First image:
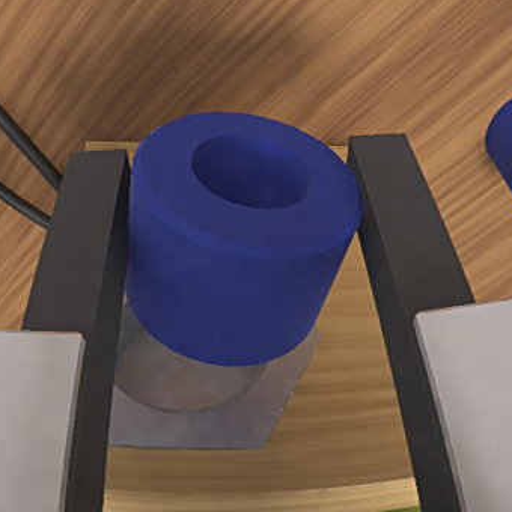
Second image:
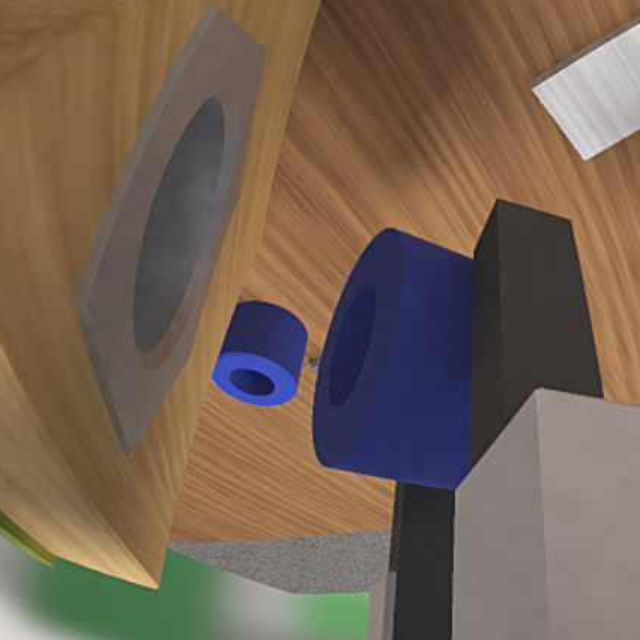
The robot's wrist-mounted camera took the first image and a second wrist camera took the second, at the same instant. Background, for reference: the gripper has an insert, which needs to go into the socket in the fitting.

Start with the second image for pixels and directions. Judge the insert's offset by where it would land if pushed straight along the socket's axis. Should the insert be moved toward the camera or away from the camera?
toward the camera
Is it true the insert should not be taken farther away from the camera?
Yes
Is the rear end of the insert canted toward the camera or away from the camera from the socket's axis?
Away
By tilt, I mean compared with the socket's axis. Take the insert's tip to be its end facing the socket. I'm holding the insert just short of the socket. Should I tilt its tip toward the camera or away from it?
Away from the camera.
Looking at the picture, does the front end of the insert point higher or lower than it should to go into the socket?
higher
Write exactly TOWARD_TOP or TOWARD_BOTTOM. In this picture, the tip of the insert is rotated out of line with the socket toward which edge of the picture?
TOWARD_TOP
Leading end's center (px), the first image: [223, 283]
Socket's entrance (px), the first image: [184, 335]
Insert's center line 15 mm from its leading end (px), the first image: [237, 229]
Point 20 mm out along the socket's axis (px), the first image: [181, 287]
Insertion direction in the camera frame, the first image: [-0.06, 0.80, 0.60]
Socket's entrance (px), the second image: [191, 229]
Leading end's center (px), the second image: [350, 344]
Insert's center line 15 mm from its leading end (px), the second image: [432, 368]
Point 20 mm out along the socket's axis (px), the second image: [312, 264]
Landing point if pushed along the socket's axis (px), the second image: [177, 296]
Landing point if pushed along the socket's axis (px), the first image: [220, 356]
